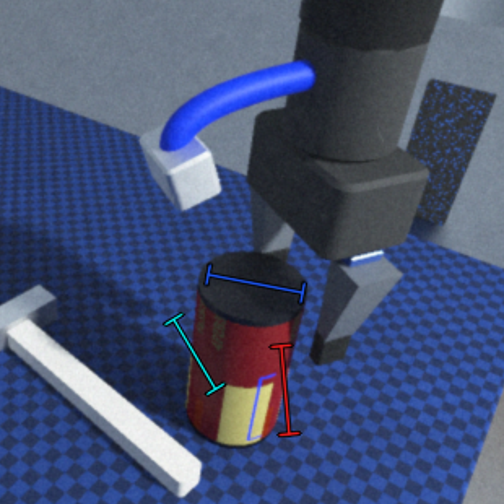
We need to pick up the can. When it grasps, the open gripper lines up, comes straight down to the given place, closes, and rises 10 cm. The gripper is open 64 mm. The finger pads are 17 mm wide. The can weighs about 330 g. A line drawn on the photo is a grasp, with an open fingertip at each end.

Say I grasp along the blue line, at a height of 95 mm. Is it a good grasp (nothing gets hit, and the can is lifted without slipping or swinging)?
No.
